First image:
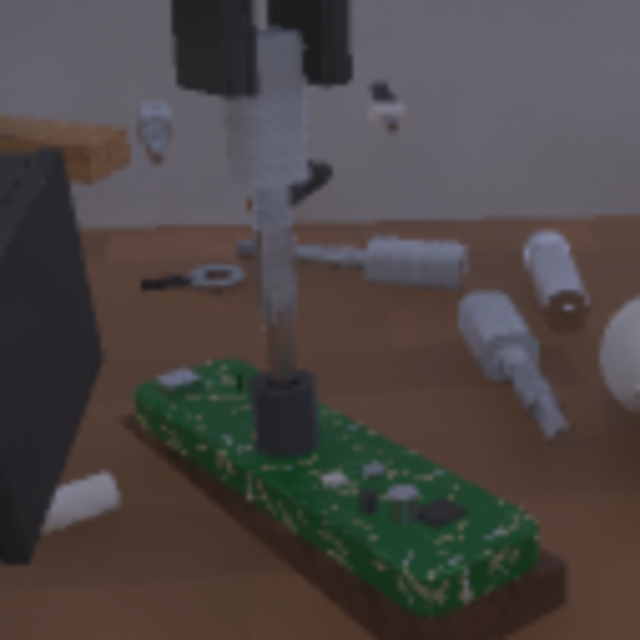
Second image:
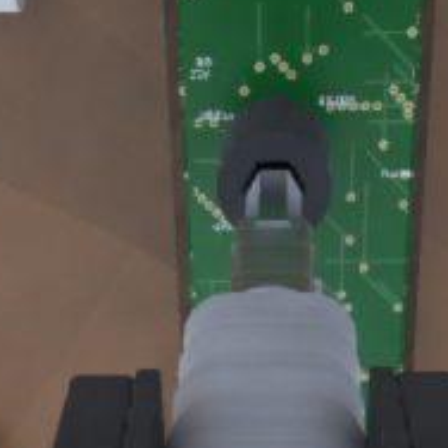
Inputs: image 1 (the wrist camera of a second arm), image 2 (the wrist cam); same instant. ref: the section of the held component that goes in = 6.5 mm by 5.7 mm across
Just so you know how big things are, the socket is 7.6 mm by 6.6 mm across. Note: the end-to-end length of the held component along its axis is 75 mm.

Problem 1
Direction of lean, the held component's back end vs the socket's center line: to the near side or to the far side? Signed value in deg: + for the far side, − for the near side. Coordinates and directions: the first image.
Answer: -0.1
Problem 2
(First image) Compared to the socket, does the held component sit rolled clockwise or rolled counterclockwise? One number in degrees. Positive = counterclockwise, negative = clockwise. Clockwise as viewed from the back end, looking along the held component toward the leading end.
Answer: 0.0
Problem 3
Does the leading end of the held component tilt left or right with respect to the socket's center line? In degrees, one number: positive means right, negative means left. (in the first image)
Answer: -0.3
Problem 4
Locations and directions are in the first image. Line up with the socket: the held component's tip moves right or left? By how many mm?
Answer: 0.0 mm
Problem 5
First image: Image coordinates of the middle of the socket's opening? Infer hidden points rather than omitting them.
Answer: [282, 381]
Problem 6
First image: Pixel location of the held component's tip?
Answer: [282, 378]
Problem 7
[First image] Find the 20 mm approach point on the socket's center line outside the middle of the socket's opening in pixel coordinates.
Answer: [276, 294]
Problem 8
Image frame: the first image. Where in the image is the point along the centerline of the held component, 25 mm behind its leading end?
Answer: [275, 269]
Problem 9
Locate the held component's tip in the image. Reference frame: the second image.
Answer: [274, 191]
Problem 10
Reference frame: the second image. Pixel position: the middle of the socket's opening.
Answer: [274, 189]
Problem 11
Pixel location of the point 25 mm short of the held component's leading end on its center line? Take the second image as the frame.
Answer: [272, 274]
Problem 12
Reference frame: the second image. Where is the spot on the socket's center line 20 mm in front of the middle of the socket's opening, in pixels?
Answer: [271, 252]
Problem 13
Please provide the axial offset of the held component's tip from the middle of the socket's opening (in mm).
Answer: 0.6
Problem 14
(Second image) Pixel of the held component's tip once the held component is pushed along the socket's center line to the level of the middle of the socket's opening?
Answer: [274, 189]
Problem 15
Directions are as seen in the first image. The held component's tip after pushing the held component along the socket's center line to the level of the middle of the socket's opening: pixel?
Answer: [282, 381]
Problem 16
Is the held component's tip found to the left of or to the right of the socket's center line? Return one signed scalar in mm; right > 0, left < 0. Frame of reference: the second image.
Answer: 0.0
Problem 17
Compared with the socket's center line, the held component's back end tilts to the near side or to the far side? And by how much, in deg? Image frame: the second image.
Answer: 0.3° to the far side
